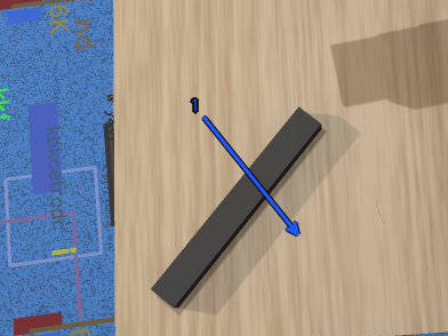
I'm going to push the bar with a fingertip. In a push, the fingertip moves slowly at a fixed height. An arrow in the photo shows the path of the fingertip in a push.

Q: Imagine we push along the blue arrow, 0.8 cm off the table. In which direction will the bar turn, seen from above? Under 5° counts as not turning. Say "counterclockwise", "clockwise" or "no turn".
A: clockwise
